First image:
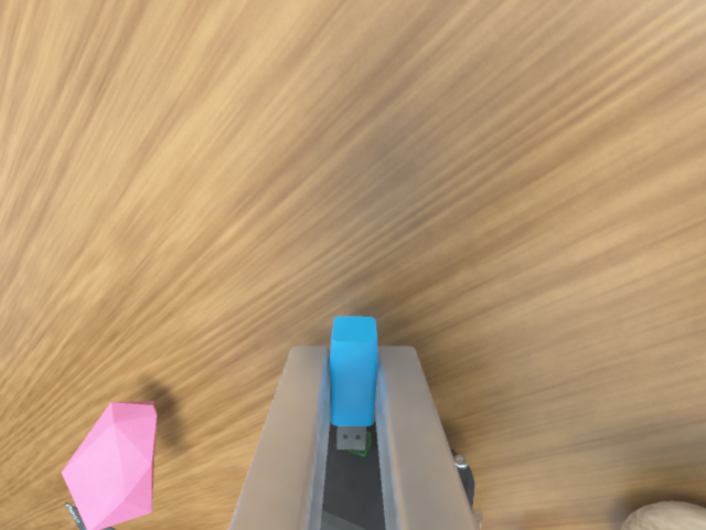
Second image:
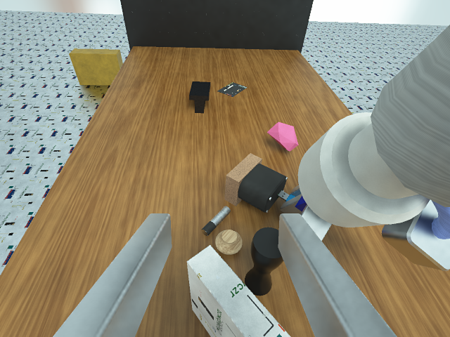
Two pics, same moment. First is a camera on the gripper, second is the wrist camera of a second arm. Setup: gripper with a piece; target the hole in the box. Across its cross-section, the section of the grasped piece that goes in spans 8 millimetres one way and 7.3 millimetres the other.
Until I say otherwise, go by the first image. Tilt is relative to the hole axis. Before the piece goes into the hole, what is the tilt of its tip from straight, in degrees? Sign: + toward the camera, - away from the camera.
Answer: -2°
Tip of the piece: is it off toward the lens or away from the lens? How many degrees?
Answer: Away from the lens, 2°
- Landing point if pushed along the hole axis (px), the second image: (279, 193)
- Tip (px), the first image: (351, 439)
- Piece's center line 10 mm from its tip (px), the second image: (286, 197)
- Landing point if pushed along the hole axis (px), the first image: (351, 440)
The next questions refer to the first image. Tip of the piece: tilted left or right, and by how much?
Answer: Left by 4°
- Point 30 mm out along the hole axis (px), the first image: (351, 361)
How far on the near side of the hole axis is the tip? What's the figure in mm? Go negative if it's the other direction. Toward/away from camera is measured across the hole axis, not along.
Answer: 0
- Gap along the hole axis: 1 mm
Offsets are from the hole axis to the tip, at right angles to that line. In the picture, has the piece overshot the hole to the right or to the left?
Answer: It has overshot to the left.
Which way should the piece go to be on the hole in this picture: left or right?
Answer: right
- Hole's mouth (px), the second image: (278, 194)
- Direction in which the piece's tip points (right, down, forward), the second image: [-0.76, -0.47, 0.46]
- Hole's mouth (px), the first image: (355, 440)
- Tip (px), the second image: (279, 193)
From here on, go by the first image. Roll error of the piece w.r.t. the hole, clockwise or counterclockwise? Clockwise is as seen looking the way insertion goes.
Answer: Counterclockwise
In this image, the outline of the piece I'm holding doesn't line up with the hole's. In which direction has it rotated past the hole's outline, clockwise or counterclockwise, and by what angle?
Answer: Counterclockwise, 25°.
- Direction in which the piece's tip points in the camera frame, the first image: [-0.02, 0.85, 0.52]
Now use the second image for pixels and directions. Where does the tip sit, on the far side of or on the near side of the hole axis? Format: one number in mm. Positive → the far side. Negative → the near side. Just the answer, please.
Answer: 0
